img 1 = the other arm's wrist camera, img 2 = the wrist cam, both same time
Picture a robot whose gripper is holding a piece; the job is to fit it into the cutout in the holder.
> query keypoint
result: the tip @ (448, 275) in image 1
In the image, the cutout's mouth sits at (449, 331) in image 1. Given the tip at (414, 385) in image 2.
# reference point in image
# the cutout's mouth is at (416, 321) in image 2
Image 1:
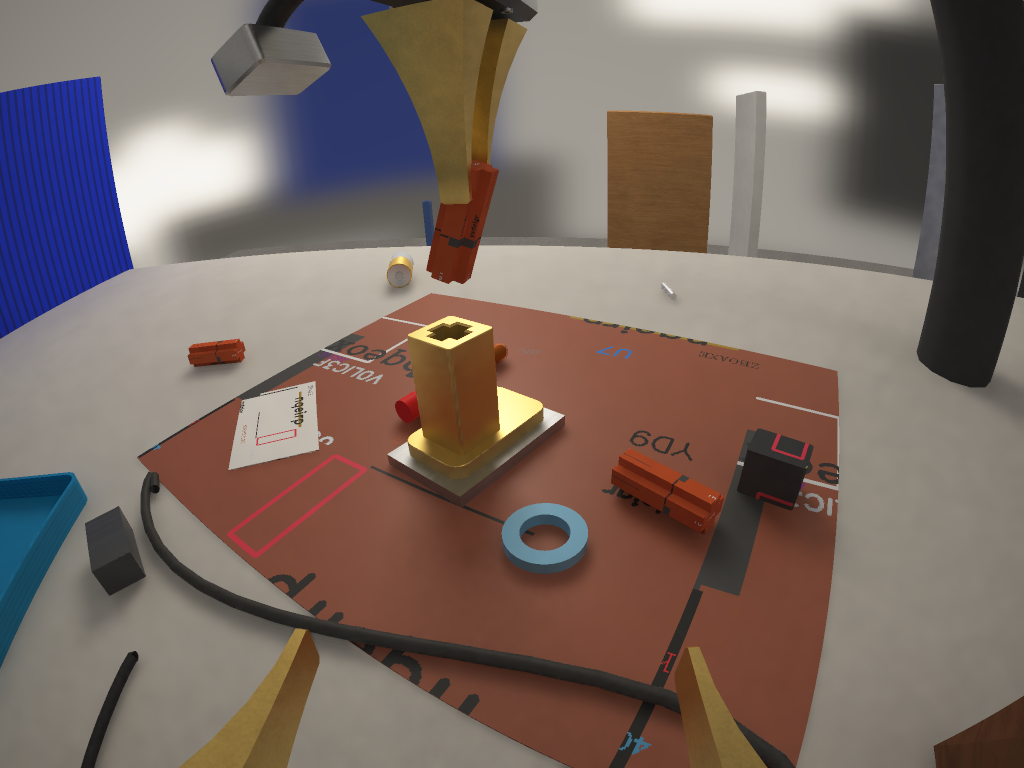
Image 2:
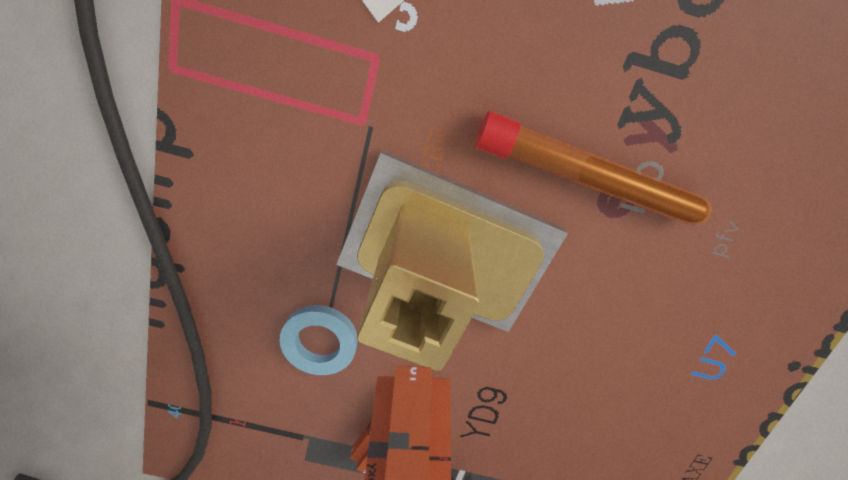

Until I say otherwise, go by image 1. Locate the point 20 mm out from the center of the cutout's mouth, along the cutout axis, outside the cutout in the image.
(445, 288)
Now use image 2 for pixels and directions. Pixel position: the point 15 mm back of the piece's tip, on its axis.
(410, 445)
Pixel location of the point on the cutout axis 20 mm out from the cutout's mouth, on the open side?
(412, 364)
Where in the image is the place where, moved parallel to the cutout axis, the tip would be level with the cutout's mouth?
(418, 326)
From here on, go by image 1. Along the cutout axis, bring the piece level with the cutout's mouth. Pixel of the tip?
(453, 330)
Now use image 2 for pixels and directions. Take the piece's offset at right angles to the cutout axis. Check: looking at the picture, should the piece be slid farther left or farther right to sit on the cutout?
Farther left
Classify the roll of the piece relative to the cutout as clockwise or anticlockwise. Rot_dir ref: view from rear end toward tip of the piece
Anticlockwise
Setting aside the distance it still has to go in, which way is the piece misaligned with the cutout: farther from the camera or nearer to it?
Farther
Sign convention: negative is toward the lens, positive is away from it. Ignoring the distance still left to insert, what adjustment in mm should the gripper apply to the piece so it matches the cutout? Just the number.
-2
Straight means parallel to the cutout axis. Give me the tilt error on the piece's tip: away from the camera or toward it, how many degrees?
Toward the camera, 19°
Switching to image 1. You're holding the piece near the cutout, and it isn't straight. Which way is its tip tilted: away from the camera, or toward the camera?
away
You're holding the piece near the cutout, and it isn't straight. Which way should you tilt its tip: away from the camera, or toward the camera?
toward
